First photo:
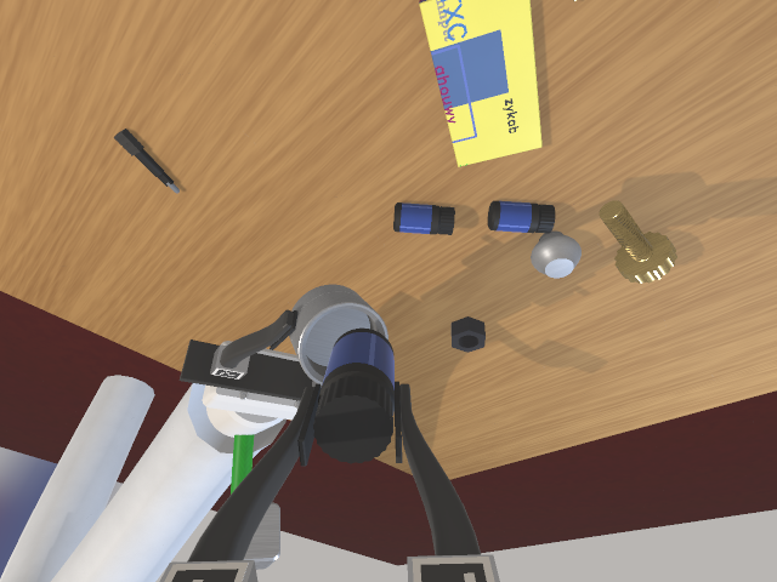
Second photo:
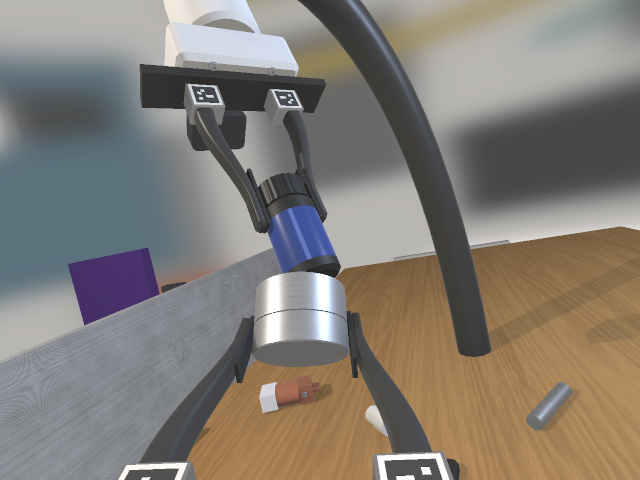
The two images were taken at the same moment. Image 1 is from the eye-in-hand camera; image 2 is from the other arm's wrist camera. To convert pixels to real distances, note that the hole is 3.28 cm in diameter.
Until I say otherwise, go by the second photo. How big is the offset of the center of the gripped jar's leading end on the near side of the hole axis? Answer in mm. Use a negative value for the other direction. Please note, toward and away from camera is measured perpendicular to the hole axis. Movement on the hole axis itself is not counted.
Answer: +0.7
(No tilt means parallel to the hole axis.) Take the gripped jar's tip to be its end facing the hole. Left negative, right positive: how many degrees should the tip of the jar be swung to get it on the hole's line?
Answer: -20°
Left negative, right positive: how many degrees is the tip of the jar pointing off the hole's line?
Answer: 20°
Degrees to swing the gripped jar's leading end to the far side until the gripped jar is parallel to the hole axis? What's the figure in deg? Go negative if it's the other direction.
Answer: -7
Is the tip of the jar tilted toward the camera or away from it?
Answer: away
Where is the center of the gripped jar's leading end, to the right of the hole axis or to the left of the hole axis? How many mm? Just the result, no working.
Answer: 7.0 mm right
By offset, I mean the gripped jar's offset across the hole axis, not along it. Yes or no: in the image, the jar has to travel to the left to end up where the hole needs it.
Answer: Yes
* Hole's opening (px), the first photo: [345, 346]
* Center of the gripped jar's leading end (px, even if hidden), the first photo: [363, 355]
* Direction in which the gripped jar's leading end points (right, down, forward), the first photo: [0.01, -0.31, 0.95]
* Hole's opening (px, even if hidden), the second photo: [300, 291]
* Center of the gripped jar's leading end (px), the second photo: [316, 281]
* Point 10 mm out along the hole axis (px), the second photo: [300, 271]
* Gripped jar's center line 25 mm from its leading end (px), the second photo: [297, 234]
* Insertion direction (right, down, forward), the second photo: [0.03, 0.85, -0.53]
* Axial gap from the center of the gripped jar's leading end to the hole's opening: 4.7 mm
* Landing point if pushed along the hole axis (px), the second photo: [316, 290]
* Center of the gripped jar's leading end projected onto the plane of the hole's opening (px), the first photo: [359, 350]
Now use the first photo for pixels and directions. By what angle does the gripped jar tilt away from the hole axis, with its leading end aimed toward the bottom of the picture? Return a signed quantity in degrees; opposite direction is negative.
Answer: 0
